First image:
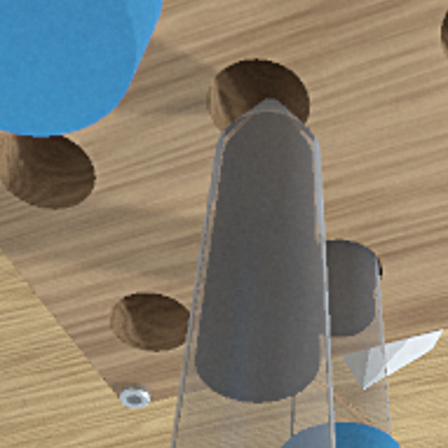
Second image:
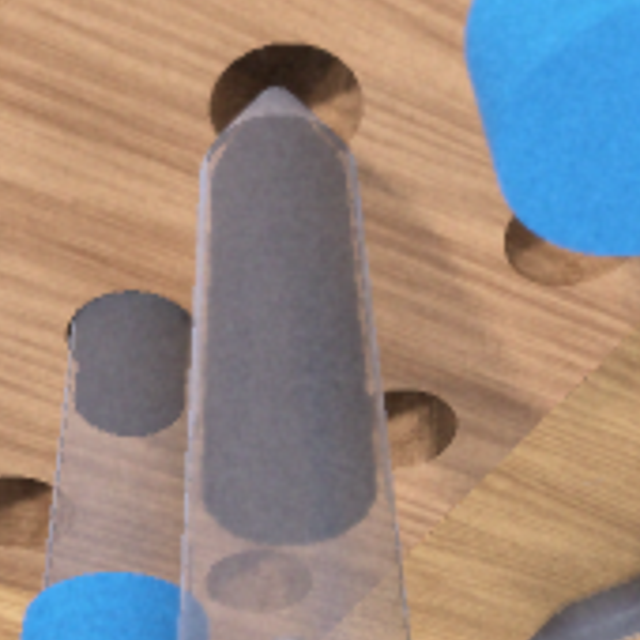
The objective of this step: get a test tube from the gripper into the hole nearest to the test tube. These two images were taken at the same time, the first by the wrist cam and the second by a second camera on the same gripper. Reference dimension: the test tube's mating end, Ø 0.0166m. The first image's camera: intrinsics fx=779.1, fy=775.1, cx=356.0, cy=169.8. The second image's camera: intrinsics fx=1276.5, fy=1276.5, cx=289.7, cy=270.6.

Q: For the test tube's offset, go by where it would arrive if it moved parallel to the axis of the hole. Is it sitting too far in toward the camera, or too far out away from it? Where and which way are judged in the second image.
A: Too far in toward the camera

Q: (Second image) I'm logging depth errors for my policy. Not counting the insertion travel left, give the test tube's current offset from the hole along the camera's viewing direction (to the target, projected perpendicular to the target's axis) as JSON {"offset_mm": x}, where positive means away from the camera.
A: {"offset_mm": -1.8}

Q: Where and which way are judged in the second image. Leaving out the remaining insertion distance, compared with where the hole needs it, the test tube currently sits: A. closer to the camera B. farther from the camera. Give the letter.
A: A

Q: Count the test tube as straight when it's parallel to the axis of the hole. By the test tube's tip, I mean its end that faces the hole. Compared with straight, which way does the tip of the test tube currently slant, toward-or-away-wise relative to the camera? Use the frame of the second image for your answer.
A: Away from the camera

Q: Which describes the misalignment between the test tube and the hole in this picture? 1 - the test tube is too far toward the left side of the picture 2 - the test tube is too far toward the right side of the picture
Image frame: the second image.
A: 1

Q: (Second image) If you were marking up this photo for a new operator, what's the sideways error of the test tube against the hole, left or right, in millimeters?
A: Left, 1.1 mm
